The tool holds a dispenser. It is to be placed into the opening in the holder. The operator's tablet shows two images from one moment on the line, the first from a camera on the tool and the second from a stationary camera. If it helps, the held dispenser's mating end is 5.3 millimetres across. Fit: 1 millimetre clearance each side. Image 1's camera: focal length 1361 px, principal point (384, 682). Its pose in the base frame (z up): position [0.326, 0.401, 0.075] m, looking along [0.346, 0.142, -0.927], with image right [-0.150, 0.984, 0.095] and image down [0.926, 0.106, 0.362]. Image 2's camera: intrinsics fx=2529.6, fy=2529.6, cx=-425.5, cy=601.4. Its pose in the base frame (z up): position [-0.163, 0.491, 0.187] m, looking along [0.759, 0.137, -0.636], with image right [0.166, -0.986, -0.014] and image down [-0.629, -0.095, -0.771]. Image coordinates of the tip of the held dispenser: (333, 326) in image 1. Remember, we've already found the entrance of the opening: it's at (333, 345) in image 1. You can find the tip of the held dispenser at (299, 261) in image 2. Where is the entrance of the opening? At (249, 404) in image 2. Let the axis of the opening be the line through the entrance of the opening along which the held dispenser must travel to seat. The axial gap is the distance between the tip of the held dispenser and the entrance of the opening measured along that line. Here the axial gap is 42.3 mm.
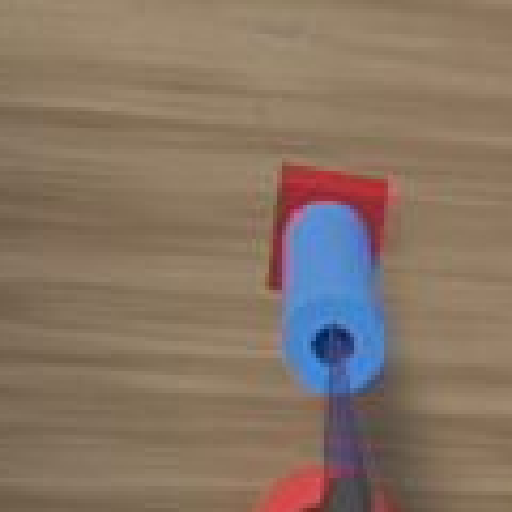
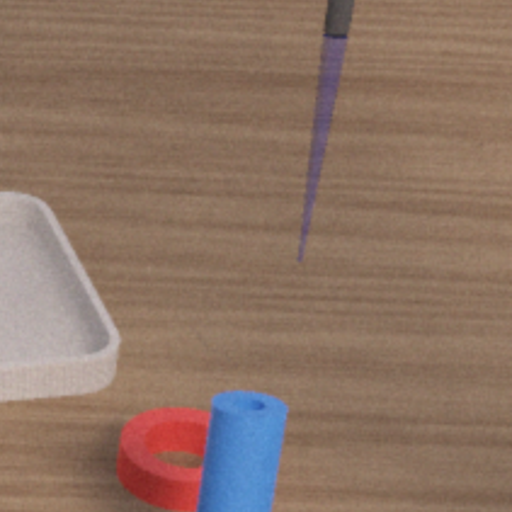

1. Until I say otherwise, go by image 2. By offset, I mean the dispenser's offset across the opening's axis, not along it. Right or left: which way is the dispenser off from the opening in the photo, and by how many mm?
Right, 6.2 mm

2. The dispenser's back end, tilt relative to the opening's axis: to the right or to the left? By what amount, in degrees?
0.0°

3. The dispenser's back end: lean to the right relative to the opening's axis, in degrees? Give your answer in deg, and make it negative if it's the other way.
0.0

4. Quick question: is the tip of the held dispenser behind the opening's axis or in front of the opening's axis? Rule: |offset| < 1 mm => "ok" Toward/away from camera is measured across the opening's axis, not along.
In front

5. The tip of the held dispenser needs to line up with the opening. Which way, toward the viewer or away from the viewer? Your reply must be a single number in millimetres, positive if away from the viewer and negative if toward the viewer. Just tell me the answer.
17.7
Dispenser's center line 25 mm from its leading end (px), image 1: (338, 397)
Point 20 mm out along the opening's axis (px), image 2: (261, 325)
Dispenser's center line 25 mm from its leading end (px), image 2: (316, 153)
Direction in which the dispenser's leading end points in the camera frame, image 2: [-0.03, 0.90, 0.44]
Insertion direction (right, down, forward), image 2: [-0.03, 0.90, 0.44]
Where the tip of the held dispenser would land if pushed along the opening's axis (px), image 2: (272, 434)
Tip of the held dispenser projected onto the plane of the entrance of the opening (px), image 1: (326, 236)

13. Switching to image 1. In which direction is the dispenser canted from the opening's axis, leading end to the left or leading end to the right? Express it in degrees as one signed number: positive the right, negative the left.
0.0
